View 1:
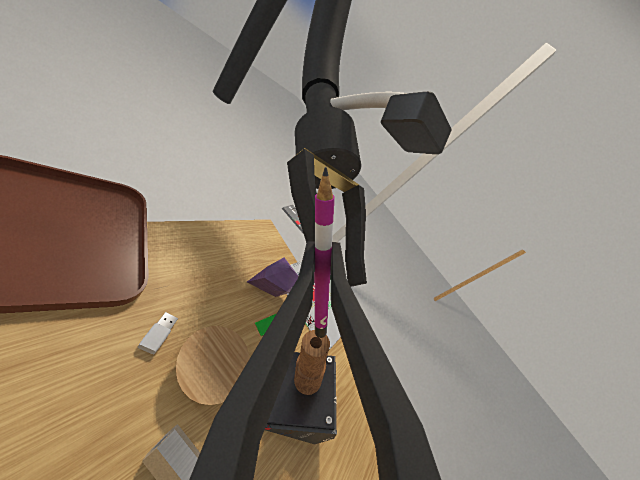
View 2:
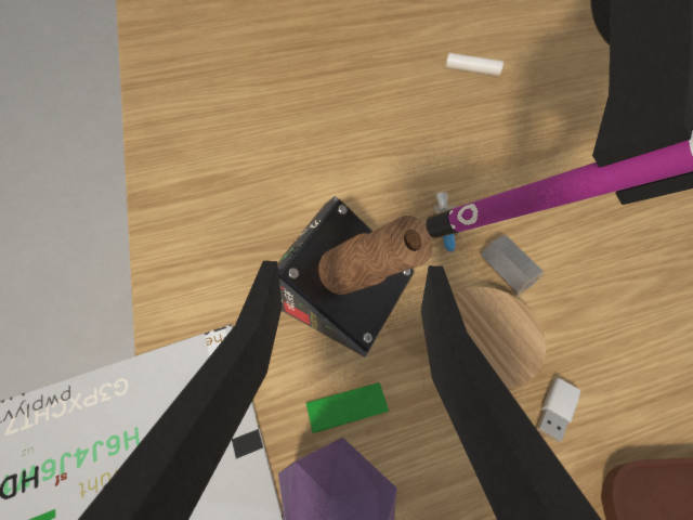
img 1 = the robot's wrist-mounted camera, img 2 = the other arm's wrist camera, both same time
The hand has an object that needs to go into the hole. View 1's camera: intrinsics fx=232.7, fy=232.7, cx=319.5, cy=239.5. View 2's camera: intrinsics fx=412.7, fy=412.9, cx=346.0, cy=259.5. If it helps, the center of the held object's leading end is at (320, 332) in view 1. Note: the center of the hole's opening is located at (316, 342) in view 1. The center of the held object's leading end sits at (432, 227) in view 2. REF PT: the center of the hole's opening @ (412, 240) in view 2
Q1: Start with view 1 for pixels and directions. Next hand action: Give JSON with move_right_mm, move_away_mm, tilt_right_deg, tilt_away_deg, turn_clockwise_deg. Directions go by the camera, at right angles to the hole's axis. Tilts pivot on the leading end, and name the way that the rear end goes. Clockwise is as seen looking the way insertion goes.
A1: {"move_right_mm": -1.9, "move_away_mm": -0.2, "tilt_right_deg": 6, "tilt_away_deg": 1, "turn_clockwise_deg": 0}
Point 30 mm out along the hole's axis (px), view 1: (320, 321)
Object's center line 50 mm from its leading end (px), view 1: (322, 290)
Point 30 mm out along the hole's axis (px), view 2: (461, 219)
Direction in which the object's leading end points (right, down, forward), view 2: [-0.57, 0.15, 0.81]
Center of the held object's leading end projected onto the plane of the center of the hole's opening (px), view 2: (410, 237)
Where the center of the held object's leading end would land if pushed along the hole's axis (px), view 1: (318, 343)
